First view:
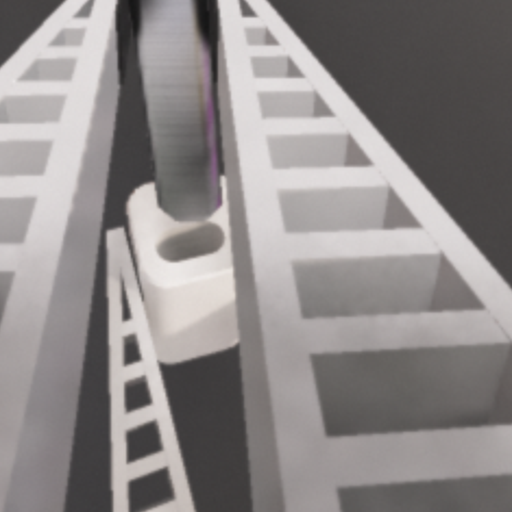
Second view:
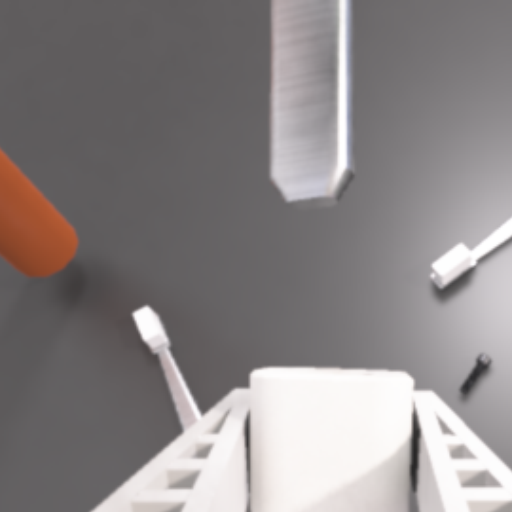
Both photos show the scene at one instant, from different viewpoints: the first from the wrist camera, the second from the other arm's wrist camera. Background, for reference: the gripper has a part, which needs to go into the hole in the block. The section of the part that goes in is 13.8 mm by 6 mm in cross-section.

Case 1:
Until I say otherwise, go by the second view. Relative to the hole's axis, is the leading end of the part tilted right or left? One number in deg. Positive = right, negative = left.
1
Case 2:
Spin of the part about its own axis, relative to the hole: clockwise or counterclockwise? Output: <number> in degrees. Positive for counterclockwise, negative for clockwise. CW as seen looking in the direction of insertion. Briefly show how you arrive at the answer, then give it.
Across its leading end, its midline runs from (288, 206) to (336, 199)
Matched to the hole, that would run from (285, 202) to (338, 203)
So it's rolled about 20° clockwise
=> -20
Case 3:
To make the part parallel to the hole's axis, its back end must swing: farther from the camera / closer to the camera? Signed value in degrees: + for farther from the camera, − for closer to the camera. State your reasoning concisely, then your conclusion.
If it were straight, the part would be seen about 102° from end-on
It's seen about 114° from end-on
Its back end leans 114 - 102 = 12° farther from the camera, so its leading end points closer to the camera
=> -12
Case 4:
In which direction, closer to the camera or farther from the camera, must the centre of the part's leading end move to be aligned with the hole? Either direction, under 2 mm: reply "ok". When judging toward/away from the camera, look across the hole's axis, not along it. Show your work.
The second view: leading end at (312, 203), hole at (329, 372)
The first view: leading end at (191, 215), hole at (190, 241)
Let g be the gap along the axis, d the offset away from the second view's camera, and s the offset to the right in the second view
s ≈ -3.2 mm
In the second view it looks 26.4 mm out along the axis: 1.0 g + 0.04 d = 26.4
In the first view it looks 5.3 mm out along the axis: 0.53 g + 0.8 d + 0.28 s = 5.3
Solving: g = 26.8 mm, d = -10.0 mm
=> farther
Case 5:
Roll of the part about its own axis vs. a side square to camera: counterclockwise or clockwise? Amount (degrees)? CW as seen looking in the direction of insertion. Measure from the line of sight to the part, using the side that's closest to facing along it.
clockwise, 26°
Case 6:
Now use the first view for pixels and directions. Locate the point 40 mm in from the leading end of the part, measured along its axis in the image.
(174, 58)
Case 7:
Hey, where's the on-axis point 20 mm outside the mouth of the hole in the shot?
(190, 194)
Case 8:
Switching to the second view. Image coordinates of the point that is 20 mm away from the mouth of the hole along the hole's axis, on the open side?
(330, 258)
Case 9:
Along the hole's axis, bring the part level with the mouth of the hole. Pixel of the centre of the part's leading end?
(310, 374)
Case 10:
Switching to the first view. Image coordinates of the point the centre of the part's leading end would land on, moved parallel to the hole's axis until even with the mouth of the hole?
(191, 279)
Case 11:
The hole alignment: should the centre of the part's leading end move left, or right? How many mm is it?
left, 0.2 mm
